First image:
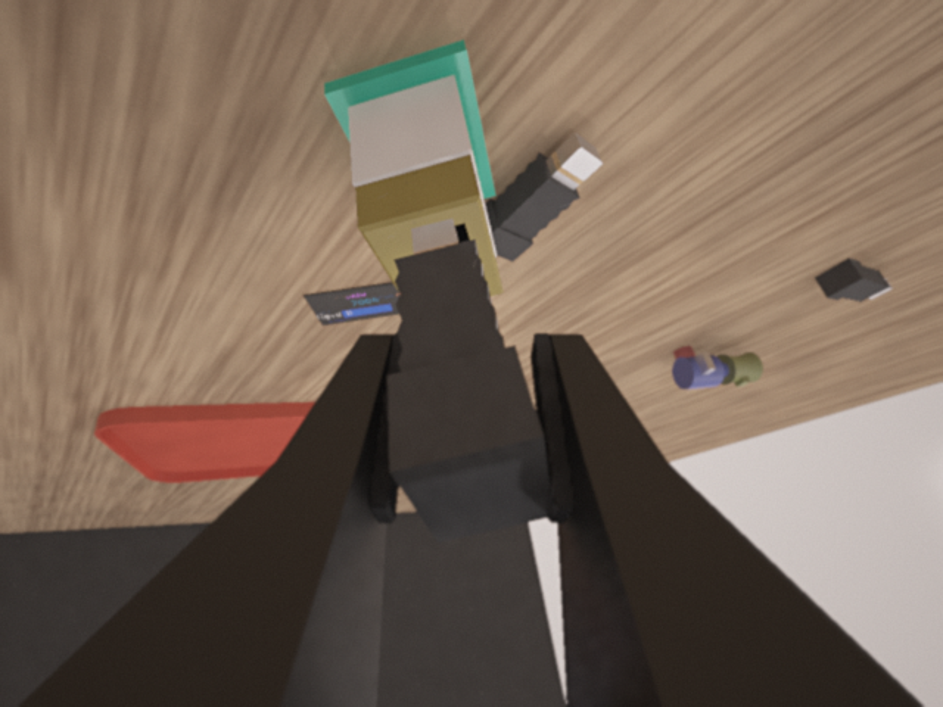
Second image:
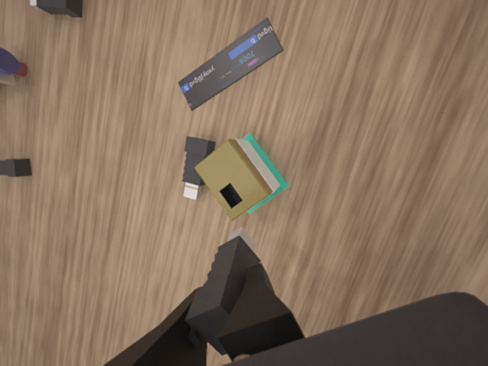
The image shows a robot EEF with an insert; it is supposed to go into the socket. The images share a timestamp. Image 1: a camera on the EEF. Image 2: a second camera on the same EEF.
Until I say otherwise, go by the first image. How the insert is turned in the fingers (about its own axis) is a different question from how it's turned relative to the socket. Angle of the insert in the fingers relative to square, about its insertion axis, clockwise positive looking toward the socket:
-11°
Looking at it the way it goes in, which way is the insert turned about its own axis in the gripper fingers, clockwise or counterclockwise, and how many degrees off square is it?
11° counterclockwise
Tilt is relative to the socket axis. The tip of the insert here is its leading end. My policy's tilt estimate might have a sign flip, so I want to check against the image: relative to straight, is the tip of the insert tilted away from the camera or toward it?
The tip is tilted away from the camera.
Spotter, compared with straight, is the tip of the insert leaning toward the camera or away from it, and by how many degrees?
Away from the camera, 17°
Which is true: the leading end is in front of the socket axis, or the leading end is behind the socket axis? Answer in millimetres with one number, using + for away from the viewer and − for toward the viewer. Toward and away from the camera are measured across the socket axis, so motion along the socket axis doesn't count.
-23.3
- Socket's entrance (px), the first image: (452, 245)
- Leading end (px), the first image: (439, 249)
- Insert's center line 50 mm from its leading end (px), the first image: (479, 475)
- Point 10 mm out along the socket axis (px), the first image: (458, 275)
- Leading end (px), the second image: (243, 237)
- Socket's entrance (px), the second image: (230, 195)
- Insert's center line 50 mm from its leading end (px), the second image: (222, 324)
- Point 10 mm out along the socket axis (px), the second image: (225, 198)
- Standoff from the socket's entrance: 20.3 mm
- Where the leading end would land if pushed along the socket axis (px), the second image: (252, 225)
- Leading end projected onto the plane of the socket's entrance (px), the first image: (427, 177)
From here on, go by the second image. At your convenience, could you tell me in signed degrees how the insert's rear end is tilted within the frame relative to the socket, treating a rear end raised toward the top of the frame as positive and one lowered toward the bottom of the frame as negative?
-15°
